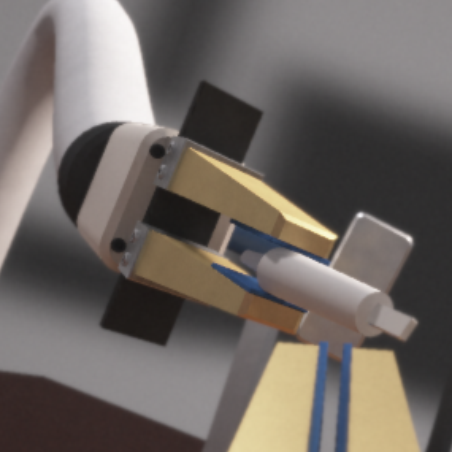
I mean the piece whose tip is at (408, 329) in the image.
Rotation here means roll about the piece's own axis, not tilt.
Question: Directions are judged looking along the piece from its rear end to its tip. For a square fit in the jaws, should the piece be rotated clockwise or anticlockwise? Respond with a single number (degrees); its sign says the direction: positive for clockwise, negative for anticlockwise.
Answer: 16
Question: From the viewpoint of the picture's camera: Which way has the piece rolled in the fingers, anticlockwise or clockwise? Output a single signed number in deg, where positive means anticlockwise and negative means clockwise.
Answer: -16
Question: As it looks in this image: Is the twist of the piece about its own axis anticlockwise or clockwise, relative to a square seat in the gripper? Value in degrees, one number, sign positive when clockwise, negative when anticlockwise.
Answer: 16
